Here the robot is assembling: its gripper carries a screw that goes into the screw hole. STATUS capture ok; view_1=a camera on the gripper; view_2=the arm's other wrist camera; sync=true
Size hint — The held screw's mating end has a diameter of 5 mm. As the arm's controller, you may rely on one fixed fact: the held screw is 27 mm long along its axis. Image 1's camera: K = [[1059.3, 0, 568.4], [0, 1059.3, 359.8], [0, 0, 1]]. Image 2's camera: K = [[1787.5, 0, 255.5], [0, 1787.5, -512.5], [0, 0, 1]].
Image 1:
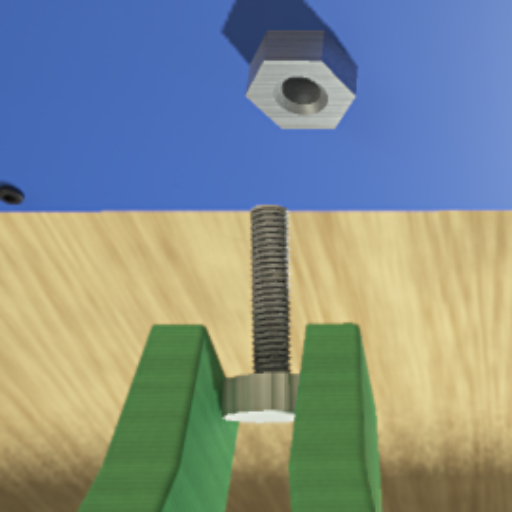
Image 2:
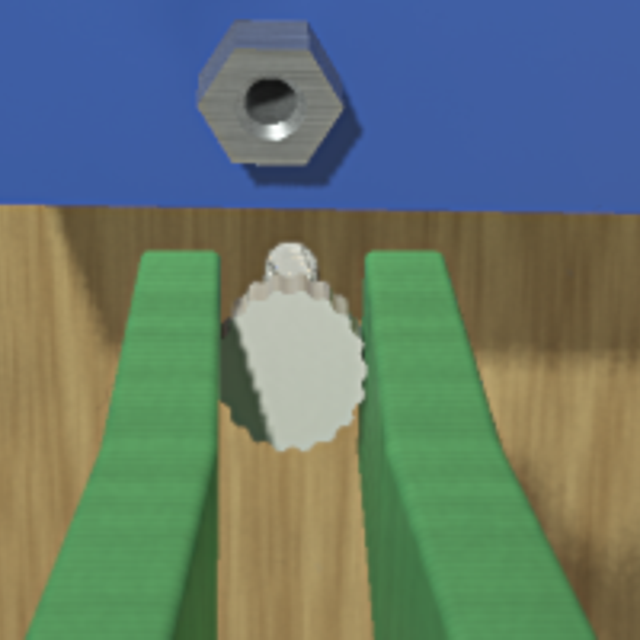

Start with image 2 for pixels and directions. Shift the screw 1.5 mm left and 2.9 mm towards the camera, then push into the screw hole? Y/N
No. Tilt the screw's back end 20.3° away from the camera, pivoting on its tip. Then make that move, and push it straight in.
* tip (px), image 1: (269, 210)
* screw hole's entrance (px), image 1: (300, 96)
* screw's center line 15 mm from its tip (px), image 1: (271, 323)
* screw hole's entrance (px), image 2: (270, 107)
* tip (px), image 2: (291, 269)
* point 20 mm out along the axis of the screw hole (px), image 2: (273, 223)
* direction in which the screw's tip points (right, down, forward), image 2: [0.02, 0.14, 0.99]
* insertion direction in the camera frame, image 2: [-0.01, -0.21, 0.98]
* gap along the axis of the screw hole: 22.8 mm
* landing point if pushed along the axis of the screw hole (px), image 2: (285, 131)
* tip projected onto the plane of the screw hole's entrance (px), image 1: (285, 81)
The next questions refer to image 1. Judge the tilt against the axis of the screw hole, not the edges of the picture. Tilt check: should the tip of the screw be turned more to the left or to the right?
right
